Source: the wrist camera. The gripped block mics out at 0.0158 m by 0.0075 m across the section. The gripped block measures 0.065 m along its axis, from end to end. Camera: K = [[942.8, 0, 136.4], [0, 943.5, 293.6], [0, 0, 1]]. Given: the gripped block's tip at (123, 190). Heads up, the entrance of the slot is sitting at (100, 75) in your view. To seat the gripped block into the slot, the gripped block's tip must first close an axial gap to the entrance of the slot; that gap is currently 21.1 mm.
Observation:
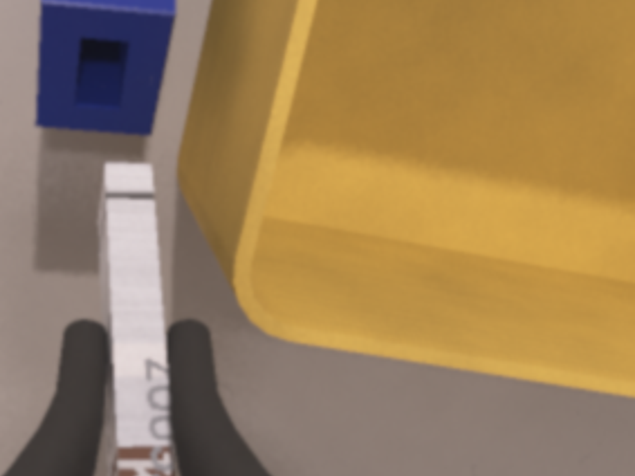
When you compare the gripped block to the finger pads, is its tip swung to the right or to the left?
left
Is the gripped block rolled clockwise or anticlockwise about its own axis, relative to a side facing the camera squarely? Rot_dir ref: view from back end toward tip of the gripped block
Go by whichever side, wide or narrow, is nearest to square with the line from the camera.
clockwise
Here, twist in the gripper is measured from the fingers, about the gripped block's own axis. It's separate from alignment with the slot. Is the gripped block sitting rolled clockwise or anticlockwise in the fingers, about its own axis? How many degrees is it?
6 degrees clockwise
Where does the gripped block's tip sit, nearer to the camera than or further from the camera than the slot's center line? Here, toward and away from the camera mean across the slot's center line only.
further
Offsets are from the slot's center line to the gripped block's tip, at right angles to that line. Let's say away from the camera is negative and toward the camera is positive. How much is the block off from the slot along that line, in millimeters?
-5.4 mm
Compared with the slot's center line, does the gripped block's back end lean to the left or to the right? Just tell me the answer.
right
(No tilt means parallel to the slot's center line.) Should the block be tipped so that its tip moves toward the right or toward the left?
Its tip should move toward the right.
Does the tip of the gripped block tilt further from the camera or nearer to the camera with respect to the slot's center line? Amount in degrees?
1 degree nearer
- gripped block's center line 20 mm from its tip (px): (129, 292)
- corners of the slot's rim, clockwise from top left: (80, 37), (129, 41), (119, 109), (74, 105)
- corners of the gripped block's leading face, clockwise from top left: (108, 162), (146, 163), (136, 215), (102, 214)
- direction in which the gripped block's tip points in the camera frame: [-0.05, -0.86, 0.51]
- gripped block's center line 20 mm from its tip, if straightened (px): (122, 290)
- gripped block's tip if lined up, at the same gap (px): (98, 169)
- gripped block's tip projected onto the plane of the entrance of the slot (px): (124, 97)
